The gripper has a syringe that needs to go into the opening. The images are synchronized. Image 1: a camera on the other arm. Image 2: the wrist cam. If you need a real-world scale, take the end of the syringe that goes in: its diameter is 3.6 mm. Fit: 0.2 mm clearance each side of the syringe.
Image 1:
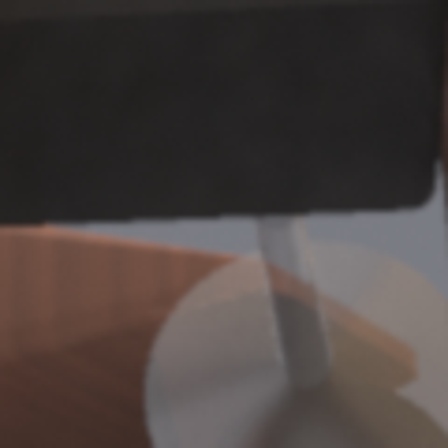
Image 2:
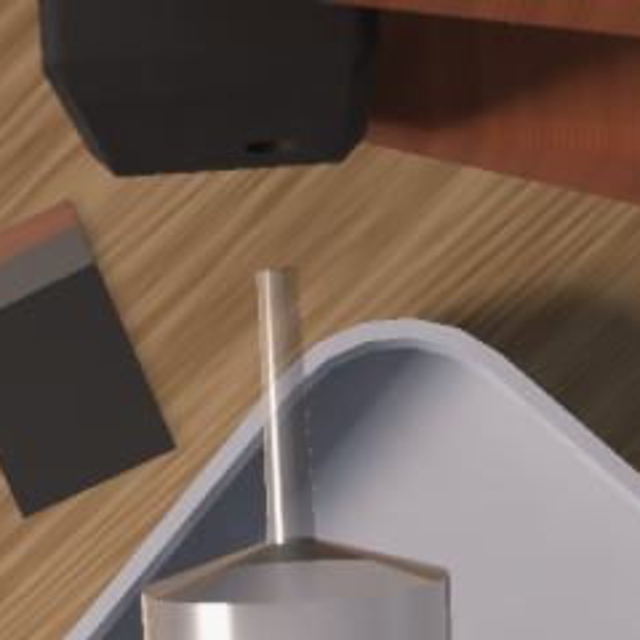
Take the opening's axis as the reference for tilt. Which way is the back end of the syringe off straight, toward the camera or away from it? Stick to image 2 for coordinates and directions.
Away from the camera, by 6°.
